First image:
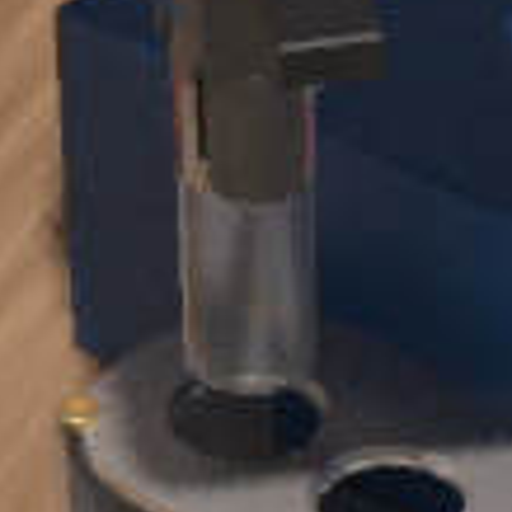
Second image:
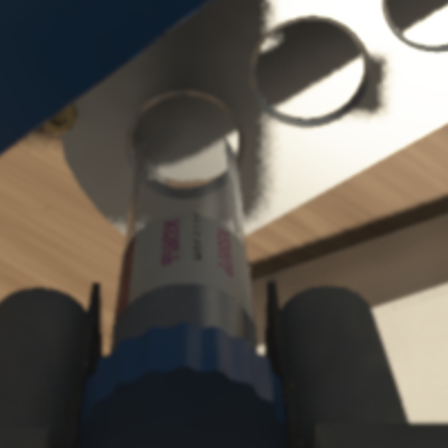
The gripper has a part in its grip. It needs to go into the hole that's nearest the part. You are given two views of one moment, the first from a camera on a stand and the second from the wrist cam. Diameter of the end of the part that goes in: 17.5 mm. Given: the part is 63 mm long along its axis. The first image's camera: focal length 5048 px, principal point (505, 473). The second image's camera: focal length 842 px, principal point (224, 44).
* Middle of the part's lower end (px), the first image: (251, 359)
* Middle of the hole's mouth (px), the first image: (247, 411)
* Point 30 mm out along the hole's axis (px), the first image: (241, 225)
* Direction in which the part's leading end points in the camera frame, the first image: [0.00, 0.79, 0.61]
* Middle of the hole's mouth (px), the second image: (185, 146)
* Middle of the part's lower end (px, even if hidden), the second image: (186, 164)
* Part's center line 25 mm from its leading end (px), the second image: (185, 244)
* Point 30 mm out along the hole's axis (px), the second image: (184, 235)
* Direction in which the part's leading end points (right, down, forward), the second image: [-0.04, -0.33, 0.94]
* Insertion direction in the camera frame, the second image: [-0.04, -0.33, 0.94]
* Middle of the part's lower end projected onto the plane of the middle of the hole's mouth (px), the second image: (186, 142)
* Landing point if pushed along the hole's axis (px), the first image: (253, 411)
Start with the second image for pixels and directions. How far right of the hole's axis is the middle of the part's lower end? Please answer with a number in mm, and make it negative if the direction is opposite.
0
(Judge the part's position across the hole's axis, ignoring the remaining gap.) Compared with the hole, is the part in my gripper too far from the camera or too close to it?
It's too close to the camera.
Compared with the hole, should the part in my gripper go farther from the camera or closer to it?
It should go farther from the camera.
